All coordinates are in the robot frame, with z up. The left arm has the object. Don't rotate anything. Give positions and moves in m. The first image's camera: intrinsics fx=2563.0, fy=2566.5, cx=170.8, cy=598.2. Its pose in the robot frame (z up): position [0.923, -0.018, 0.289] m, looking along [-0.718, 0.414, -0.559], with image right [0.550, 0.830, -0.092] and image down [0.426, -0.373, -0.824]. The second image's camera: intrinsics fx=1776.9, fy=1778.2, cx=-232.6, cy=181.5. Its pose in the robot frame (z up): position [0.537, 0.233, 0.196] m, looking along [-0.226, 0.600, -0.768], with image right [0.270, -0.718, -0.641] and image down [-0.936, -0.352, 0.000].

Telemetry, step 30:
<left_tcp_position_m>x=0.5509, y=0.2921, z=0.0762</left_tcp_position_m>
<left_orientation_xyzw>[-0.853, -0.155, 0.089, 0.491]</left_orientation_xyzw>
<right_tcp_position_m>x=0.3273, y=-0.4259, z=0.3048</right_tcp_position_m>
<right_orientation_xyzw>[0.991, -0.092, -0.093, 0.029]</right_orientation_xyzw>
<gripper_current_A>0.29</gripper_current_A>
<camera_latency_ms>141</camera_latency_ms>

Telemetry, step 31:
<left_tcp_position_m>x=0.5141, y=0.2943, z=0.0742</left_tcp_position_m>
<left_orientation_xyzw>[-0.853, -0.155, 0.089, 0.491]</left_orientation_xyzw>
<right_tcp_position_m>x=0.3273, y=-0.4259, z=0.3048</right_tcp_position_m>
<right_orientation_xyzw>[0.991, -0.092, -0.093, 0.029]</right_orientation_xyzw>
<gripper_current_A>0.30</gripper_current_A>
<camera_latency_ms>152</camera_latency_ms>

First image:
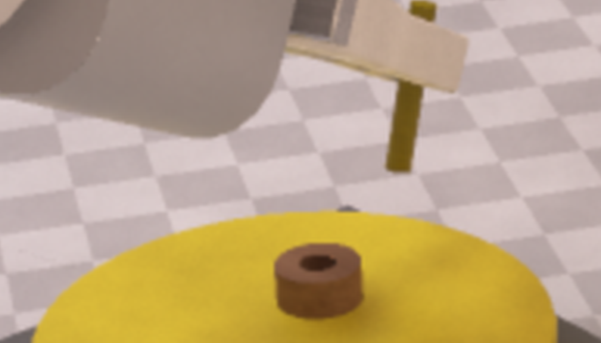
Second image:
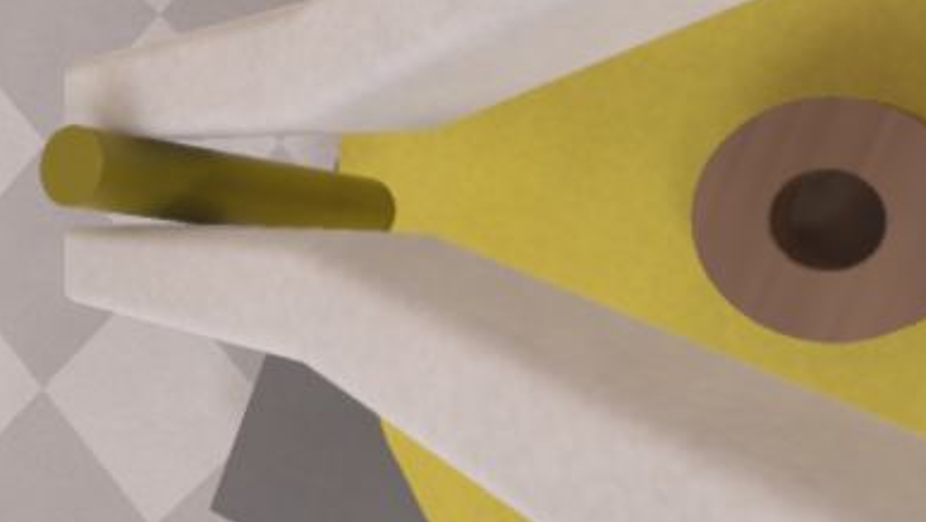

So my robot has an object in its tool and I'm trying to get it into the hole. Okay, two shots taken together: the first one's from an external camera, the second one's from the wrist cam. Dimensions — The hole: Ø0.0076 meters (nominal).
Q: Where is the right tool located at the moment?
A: x=0.3273, y=-0.4259, z=0.3048
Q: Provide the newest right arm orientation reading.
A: [0.991, -0.092, -0.093, 0.029]
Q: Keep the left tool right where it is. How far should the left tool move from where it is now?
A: x=0.0000, y=0.0000, z=0.0000
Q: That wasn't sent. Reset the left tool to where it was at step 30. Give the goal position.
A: x=0.5509, y=0.2921, z=0.0762
